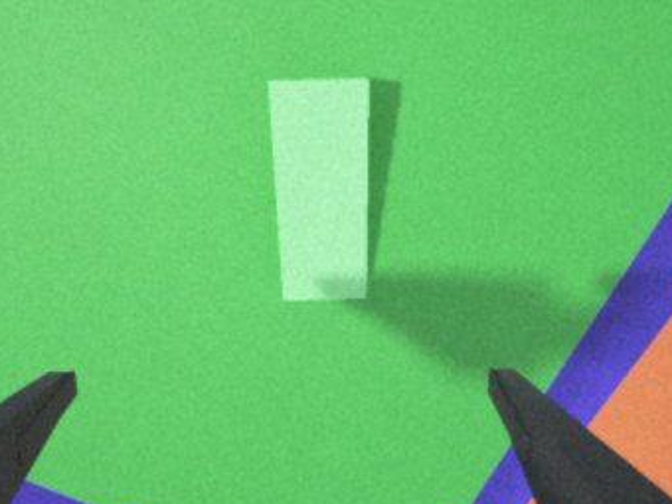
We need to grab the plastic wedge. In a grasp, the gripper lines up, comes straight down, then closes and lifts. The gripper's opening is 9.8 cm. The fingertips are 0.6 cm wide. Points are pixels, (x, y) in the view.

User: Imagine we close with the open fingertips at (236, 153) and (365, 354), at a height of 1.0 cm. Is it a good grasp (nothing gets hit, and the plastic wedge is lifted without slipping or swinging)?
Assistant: No.
